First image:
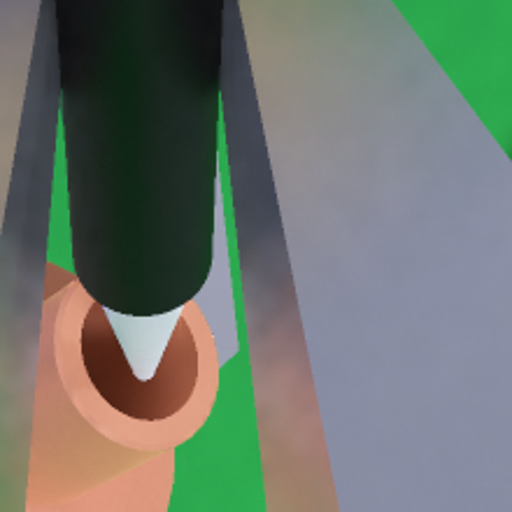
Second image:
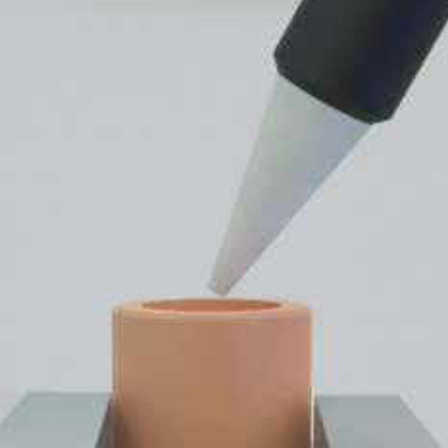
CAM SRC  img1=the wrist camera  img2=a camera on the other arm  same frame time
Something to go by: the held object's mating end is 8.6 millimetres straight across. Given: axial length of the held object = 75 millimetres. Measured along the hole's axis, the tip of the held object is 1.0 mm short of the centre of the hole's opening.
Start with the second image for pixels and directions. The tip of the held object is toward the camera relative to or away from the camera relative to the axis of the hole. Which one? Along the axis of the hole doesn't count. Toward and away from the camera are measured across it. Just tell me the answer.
away
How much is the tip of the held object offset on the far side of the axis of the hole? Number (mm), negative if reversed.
+2
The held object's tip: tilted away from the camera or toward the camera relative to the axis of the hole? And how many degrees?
12° away
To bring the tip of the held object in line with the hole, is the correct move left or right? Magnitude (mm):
0 mm
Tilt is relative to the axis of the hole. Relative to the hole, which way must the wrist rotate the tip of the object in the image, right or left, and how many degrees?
Right, 28 degrees
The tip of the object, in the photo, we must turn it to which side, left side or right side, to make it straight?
right
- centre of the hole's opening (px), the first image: [140, 351]
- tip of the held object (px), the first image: [144, 370]
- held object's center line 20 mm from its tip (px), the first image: [142, 244]
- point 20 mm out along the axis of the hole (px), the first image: [269, 272]
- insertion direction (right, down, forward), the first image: [-0.48, 0.52, 0.71]
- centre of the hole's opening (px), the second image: [211, 305]
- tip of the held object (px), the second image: [216, 290]
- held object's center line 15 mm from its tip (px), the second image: [307, 129]
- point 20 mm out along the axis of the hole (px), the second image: [210, 51]
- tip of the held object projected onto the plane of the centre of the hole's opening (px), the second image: [216, 302]
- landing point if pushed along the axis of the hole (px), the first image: [138, 374]
